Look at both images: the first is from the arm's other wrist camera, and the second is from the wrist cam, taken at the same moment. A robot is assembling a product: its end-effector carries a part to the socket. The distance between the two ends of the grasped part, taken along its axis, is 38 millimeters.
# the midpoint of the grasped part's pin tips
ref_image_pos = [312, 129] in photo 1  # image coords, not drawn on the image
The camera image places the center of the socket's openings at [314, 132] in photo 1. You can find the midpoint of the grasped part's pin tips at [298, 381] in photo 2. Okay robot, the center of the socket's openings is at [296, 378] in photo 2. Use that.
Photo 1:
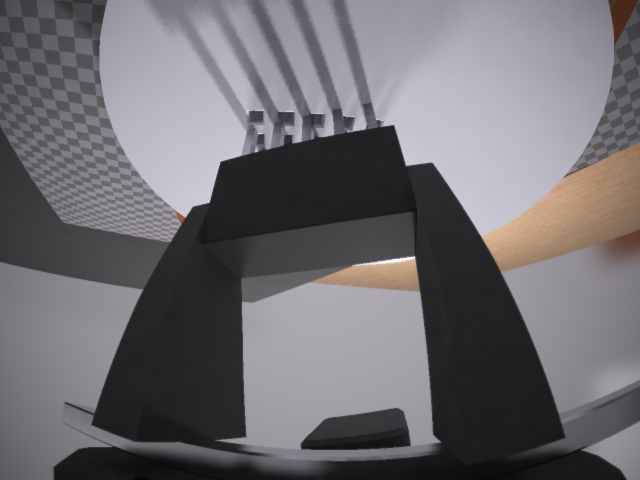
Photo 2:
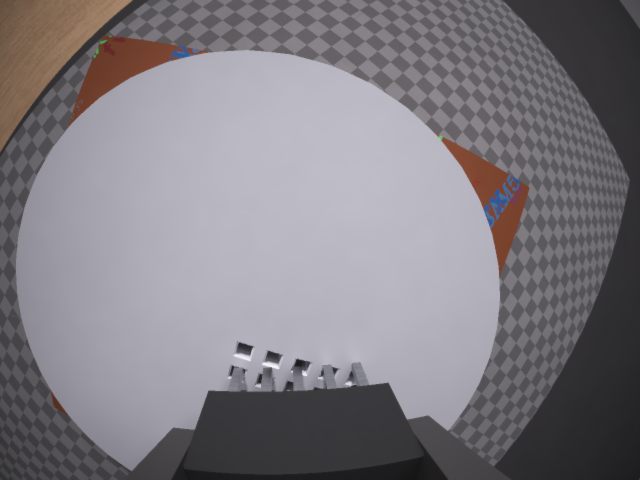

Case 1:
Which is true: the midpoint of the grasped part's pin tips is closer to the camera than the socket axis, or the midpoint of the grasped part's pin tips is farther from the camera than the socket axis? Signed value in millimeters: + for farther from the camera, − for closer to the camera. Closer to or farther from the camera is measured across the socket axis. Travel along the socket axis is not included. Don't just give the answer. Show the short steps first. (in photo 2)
Photo 2: leading end at [298, 381], socket at [296, 378]
Photo 1: leading end at [312, 129], socket at [314, 132]
Let g be the gap along the axis, d the offset away from photo 2's camera, and s the offset to the right in photo 2
s ≈ 0.3 mm
In photo 2 it looks 0.9 mm out along the axis: 0.59 g + 0.81 d = 0.9
In photo 1 it looks -0.6 mm out along the axis: 0.62 g - 0.76 d + 0.2 s = -0.6
Solving: g = 0.2 mm, d = 1.0 mm
Answer: 1.0
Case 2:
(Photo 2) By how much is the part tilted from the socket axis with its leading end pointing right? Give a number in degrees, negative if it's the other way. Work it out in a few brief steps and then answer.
Leading end at [298, 381]
30 mm back along its center line: [303, 465]
If it were straight, that would be at [303, 465]
The difference has a component of 0.0 px left
At about 5.09 px/mm, that's 0.0 / 5.09 = 0.0 mm
Its back end leans asin(0.0 / 30) = 0° that way
Answer: 0
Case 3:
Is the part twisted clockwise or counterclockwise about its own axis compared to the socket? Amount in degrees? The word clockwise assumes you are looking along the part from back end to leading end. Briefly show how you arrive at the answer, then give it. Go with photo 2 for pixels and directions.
Across its leading end, its midline runs from [236, 382] to [359, 377]
Matched to the socket, that would run from [237, 365] to [354, 393]
So it's rolled about 20° counterclockwise
Answer: counterclockwise, 20°
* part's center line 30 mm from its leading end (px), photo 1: [311, 218]
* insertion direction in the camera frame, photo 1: [-0.01, -0.85, 0.53]
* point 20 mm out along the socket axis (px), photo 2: [299, 428]
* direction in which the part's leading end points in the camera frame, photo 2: [-0.09, -0.18, 0.98]
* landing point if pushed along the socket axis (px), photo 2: [298, 381]
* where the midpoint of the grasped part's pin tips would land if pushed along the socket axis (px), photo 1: [312, 129]
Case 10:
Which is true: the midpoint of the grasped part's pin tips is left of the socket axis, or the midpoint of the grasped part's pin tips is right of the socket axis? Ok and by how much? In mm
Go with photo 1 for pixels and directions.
left, 0.5 mm
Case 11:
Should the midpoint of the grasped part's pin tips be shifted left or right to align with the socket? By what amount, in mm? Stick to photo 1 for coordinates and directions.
right, 0.5 mm
